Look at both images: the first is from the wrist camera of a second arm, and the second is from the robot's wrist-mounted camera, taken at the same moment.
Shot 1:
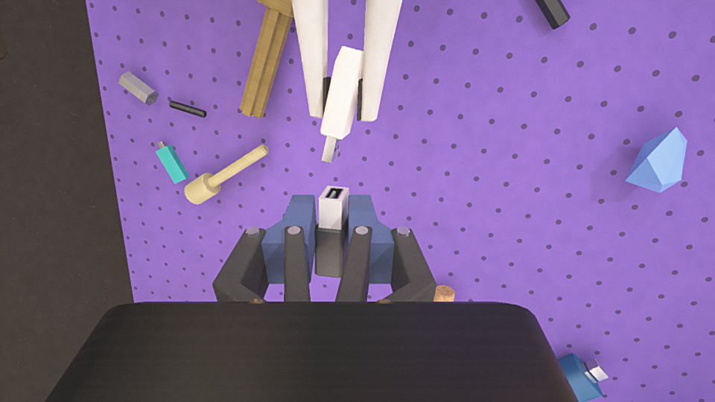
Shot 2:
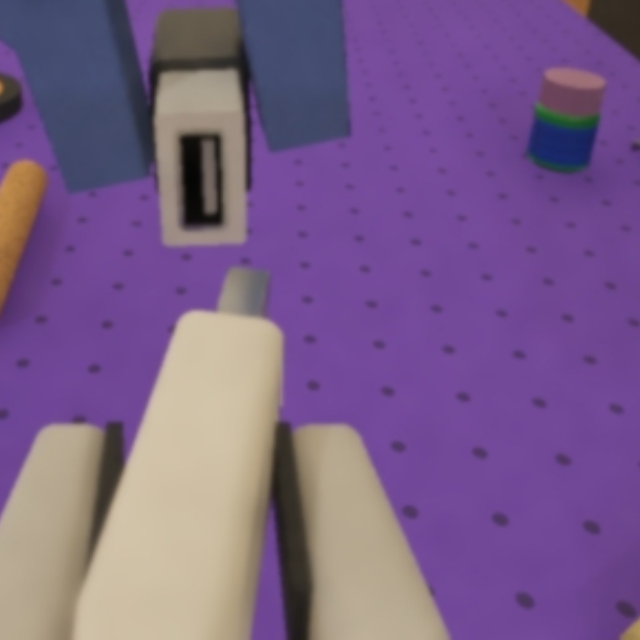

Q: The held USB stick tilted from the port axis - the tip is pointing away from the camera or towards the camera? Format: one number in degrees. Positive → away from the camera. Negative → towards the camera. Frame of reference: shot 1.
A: 2
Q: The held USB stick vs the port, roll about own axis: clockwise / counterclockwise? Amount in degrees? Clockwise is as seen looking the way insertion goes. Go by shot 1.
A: 2 degrees clockwise
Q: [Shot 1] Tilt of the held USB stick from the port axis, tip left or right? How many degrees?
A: 12 degrees left
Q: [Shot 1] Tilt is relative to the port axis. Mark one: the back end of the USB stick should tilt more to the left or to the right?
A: left
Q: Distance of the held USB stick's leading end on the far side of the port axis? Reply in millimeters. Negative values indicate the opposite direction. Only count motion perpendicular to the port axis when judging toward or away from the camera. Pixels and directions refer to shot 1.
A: 11
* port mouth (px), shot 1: (334, 193)
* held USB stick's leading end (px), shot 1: (329, 159)
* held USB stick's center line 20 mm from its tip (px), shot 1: (339, 115)
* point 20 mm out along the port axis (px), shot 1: (335, 148)
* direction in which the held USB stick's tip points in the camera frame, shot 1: [-0.24, 0.89, 0.39]
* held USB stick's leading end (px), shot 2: (248, 313)
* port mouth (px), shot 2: (202, 180)
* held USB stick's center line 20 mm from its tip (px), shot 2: (214, 453)
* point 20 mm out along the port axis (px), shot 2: (203, 279)
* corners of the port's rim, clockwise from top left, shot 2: (178, 134), (221, 132), (224, 225), (183, 226)
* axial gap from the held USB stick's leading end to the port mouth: 12 mm
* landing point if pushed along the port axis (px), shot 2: (243, 250)
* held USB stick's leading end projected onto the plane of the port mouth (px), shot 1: (328, 185)
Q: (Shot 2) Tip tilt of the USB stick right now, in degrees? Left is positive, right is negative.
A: -12°
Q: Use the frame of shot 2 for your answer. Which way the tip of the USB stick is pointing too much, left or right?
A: It points too much to the right.
